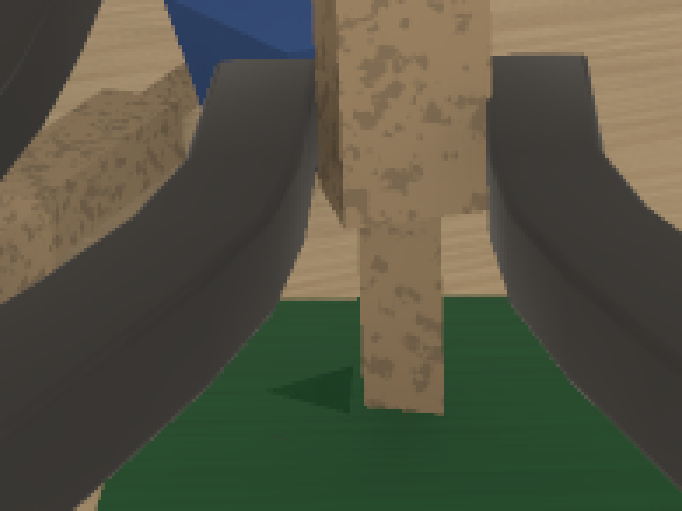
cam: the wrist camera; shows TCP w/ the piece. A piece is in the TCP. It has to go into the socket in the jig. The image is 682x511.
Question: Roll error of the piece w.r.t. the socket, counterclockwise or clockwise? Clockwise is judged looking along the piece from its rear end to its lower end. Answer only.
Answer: Counterclockwise
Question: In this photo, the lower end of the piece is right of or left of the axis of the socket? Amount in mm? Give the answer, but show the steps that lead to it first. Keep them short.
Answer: Lower end at [410, 399], socket at [322, 389]
Gap along the axis ≈ 0.9 mm
Pushed straight in, it lands at [410, 412]
Its miss has a component of 87.4 px right
Scale that way ≈ 15.5 px/mm
Offset = 87.4 / 15.5 = 5.6 mm
Final answer: Right, 5.6 mm
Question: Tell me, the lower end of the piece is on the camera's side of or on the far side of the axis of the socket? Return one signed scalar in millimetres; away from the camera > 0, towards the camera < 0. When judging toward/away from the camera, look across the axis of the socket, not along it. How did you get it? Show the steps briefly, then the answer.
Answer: Lower end at [410, 399], socket at [322, 389]
Gap along the axis ≈ 0.9 mm
Pushed straight in, it lands at [410, 412]
Its miss has a component of 27.3 px towards the camera
Scale that way ≈ 7.56 px/mm
Offset = 27.3 / 7.56 = 3.6 mm
Final answer: -3.6
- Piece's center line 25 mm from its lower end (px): [400, 28]
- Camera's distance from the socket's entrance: 13.9 cm
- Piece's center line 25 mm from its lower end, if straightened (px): [400, 28]
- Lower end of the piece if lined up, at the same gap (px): [322, 377]
